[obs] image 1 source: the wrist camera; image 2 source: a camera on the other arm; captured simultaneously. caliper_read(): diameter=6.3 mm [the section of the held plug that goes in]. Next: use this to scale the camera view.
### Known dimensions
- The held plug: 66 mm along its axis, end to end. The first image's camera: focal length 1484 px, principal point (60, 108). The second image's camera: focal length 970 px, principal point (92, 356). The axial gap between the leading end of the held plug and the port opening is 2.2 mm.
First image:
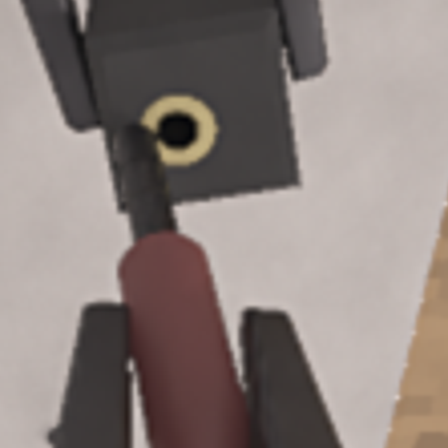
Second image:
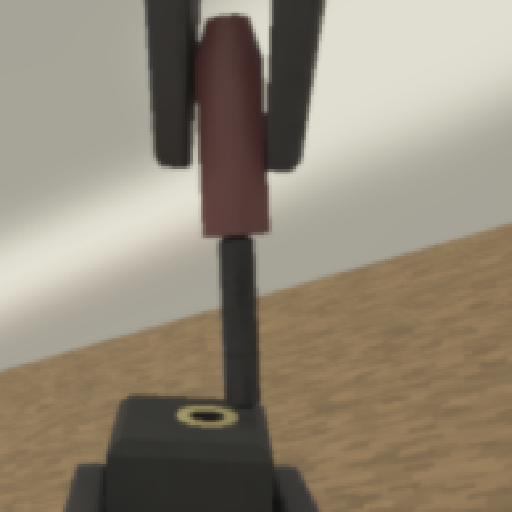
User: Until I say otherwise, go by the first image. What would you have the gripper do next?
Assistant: Swing the held plug's rear end 6.0° to the left and 9.5° toward the viewer, pivoting on its leading end. Move the held plug 6.3 mm to the right. Then slide it straight in.
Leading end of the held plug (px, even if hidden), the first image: (134, 137)
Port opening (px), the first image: (177, 130)
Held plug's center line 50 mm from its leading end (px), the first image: (187, 379)
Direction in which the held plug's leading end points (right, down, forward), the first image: [-0.08, -0.54, 0.84]
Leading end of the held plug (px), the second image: (243, 407)
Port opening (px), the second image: (206, 416)
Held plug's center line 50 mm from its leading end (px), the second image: (231, 117)
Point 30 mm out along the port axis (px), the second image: (214, 248)
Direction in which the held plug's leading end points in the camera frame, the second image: [0.05, 0.99, 0.09]
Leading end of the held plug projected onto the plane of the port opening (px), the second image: (242, 419)
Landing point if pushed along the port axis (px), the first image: (134, 131)
